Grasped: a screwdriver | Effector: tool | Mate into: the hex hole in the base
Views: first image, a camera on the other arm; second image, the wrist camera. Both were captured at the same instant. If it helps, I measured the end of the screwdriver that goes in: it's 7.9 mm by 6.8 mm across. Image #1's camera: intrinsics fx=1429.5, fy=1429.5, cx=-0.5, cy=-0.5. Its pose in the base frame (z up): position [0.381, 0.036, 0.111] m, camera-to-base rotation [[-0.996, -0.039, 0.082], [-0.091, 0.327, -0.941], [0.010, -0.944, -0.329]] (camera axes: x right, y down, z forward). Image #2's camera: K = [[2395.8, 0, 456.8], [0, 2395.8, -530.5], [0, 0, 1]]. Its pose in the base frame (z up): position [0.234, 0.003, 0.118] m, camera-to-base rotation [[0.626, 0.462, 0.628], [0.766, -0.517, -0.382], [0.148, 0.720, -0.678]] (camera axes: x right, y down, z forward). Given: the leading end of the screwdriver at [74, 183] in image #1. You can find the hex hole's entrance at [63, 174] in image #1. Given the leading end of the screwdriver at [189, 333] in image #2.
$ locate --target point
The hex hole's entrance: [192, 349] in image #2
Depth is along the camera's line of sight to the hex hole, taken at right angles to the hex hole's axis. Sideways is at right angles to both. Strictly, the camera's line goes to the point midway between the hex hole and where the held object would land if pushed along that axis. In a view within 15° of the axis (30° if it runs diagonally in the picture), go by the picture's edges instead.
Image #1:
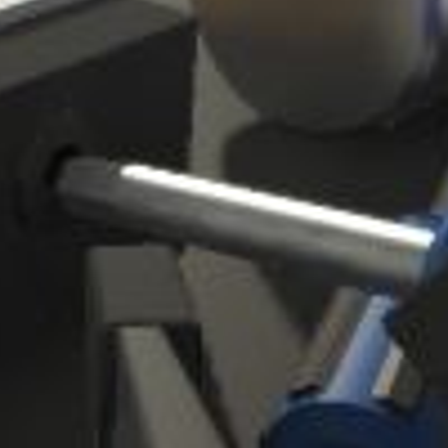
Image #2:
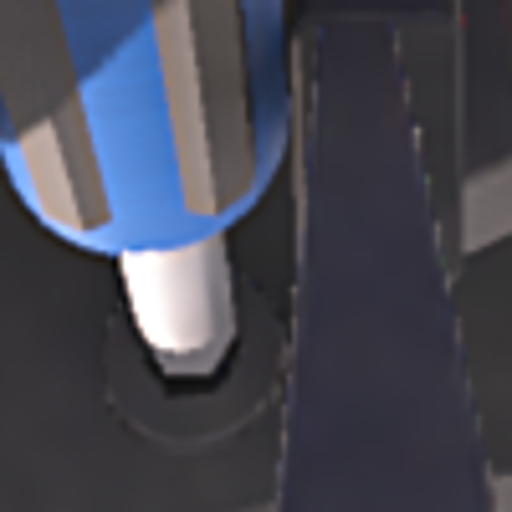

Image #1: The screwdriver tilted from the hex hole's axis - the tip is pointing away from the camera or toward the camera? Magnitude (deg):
away, 5°
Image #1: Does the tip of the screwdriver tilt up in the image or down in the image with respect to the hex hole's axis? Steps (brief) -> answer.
Tip at [74, 183]
30 mm back along its center line: [263, 229]
If it were straight, that would be at [263, 267]
The difference has a component of 34.2 px up in the image
At about 8.64 px/mm, that's 34.2 / 8.64 = 4.0 mm
Its tail end leans asin(4.0 / 30) = 8° that way, so its tip points down in the image
Answer: down
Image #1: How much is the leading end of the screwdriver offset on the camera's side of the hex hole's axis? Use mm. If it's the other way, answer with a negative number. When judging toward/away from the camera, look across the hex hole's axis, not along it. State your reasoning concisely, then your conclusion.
Image #1: tip at [74, 183], hex hole at [63, 174]
Image #2: tip at [189, 333], hex hole at [192, 349]
Let g be the gap along the axis, d the offset away from image #1's camera, and s the offset downward in image #1
s ≈ 0.5 mm
In image #1 it looks 1.7 mm out along the axis: 0.8 g + 0.6 d = 1.7
In image #2 it looks 0.0 mm across the axis (right is positive): -0.79 d + 0.62 s = 0.0
Solving: g = 1.8 mm, d = 0.4 mm
Answer: -0.4
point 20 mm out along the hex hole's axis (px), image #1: [184, 227]
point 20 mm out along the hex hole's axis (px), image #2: [176, 245]
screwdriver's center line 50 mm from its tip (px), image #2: [152, 142]
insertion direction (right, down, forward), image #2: [-0.01, 0.69, 0.73]
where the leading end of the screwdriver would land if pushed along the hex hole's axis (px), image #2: [191, 342]
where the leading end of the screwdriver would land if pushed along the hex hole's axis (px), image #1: [64, 178]
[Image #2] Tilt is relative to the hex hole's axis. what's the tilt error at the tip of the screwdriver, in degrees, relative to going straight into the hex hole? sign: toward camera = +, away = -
-9°
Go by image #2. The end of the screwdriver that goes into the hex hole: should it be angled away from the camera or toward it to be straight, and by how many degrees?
Toward the camera, 9°
